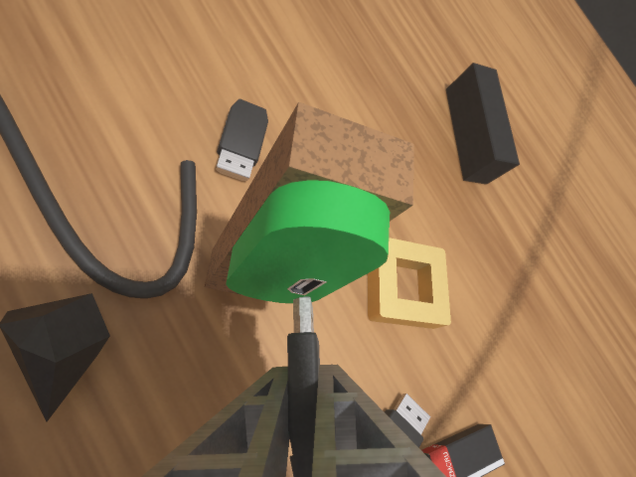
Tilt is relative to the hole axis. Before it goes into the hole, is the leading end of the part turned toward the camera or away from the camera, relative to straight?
toward

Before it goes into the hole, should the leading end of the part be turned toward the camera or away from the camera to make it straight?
away

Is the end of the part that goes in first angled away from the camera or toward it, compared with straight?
toward

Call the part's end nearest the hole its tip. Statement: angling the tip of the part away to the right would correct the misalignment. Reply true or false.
true
